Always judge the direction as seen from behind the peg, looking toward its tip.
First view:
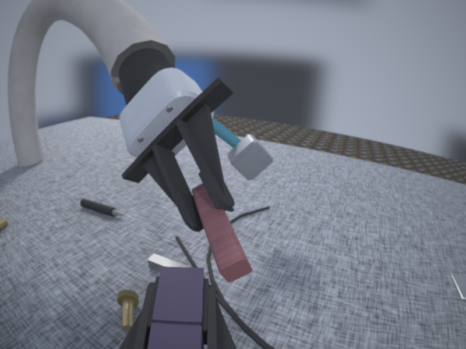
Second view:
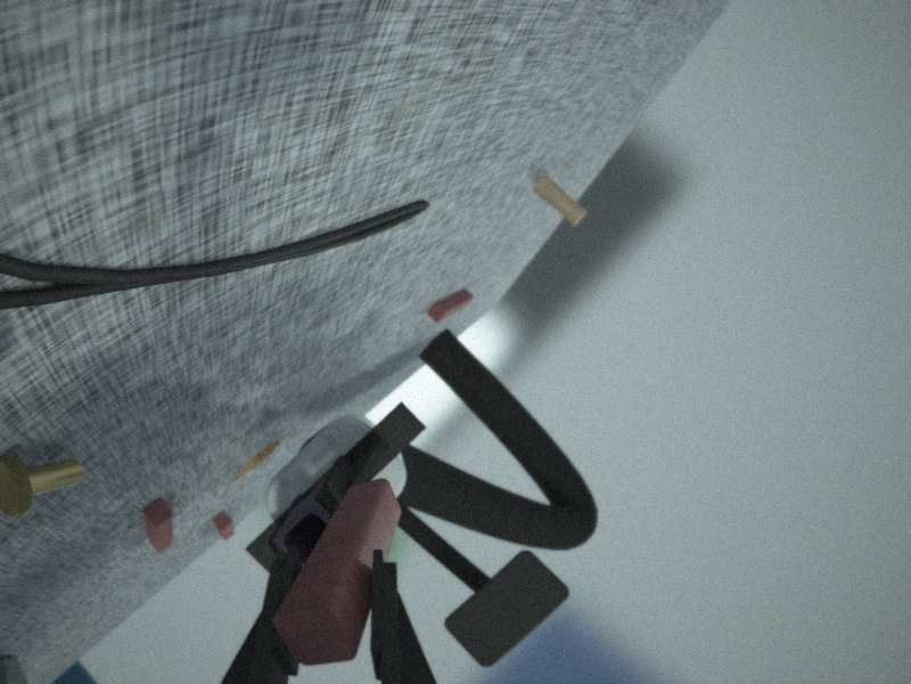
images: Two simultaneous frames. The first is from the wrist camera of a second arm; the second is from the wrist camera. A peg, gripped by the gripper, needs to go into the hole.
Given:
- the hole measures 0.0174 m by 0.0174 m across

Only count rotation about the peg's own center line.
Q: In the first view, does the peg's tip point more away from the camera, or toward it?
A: toward
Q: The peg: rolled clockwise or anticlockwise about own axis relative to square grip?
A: anticlockwise
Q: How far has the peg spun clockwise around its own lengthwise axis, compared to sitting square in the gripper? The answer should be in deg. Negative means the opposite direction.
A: -20.5
